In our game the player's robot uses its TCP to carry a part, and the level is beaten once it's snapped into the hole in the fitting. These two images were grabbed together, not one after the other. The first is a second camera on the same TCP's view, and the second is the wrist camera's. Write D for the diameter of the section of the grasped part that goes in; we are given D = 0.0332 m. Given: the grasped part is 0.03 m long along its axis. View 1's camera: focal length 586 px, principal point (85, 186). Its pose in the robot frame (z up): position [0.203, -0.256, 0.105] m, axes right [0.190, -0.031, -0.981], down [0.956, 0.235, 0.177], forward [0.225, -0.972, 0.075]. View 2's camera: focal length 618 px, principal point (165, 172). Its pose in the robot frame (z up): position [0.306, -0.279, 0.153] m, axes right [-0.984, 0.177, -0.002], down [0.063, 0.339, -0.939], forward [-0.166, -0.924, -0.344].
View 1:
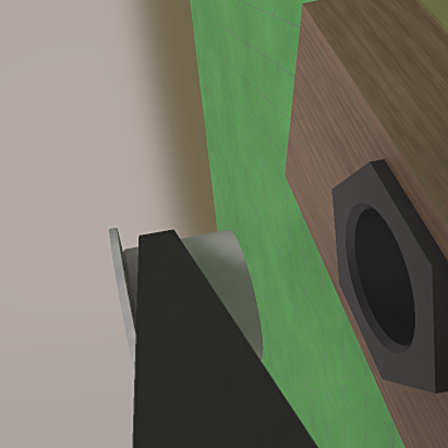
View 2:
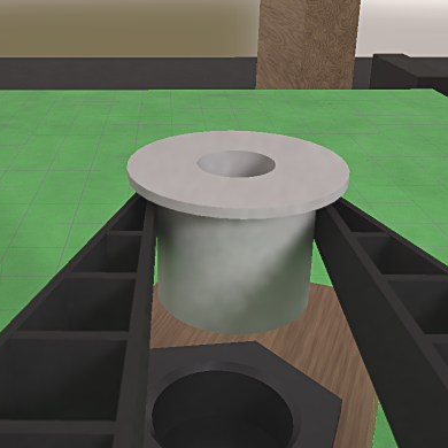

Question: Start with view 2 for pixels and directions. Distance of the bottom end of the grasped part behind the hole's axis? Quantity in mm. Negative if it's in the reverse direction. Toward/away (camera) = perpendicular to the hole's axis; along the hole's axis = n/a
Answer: 0.3
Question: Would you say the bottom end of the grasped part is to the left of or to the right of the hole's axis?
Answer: right
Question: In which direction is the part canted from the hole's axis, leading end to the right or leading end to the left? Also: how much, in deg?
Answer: 0°
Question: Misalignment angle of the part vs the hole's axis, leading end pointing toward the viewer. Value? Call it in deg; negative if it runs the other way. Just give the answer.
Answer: -1
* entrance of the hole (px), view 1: (376, 276)
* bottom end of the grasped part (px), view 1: (242, 294)
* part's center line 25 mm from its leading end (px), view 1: (145, 311)
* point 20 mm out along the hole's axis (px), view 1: (295, 289)
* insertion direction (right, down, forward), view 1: [0.98, -0.18, -0.07]
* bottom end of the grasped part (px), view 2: (232, 289)
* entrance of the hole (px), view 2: (222, 409)
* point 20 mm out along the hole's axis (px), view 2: (224, 339)
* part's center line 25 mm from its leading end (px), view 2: (235, 185)
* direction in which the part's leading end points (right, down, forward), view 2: [0.01, 0.93, 0.36]
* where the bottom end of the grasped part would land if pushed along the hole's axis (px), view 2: (227, 409)
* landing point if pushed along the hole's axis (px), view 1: (376, 272)
